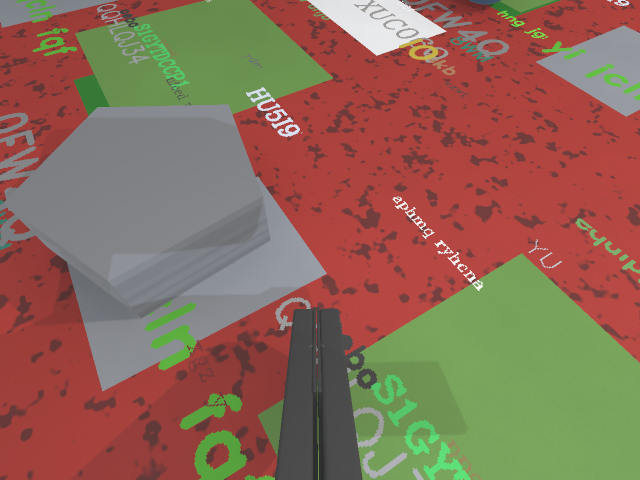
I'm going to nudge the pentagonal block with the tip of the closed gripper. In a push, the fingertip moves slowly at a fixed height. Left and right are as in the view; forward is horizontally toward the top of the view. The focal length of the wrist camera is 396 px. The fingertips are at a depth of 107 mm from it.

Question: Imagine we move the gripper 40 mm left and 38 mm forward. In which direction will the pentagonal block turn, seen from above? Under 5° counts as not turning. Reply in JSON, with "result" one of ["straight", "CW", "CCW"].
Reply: {"result": "straight"}

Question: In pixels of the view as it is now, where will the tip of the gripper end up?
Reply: (192, 233)
